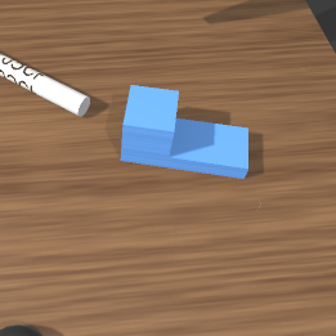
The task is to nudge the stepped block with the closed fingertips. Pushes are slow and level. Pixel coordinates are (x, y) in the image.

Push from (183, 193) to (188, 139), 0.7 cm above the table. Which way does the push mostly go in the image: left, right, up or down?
up

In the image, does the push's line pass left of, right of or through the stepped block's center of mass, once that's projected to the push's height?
Right of it

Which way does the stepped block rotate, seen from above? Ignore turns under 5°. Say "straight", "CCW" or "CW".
CCW
